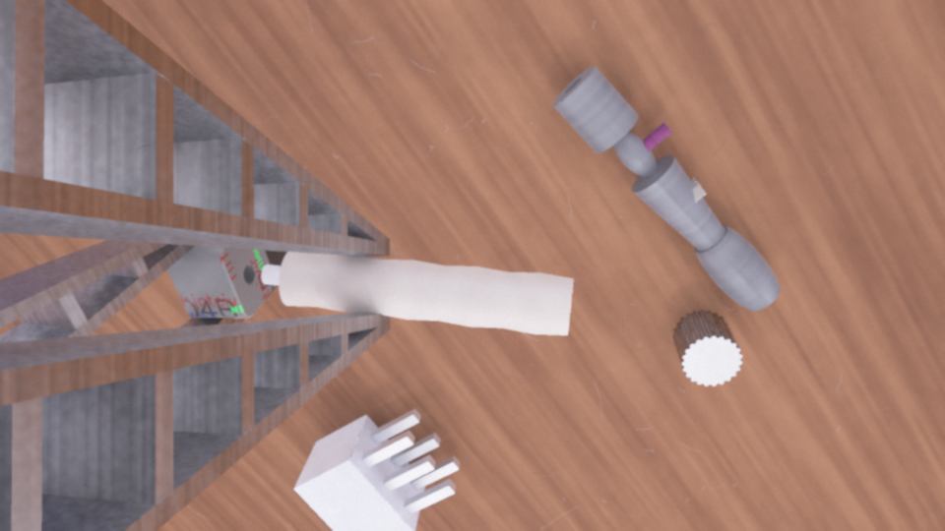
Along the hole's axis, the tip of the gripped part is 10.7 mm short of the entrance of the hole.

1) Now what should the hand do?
Swing the gripped part's back end 7 degrees toward the top of the picture and 8 degrees to the near side, pivoting on its tip. Shift the gripped part 10 mm to the far side. Then push it straight in.
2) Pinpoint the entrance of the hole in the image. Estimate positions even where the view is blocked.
(250, 274)
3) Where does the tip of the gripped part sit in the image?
(265, 274)
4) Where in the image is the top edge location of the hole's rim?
(249, 264)
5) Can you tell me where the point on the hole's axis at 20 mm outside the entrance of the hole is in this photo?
(323, 273)
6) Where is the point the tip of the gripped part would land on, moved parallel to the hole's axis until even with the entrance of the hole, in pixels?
(225, 274)
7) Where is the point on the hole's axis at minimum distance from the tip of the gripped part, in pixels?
(288, 273)
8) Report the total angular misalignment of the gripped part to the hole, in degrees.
10 degrees
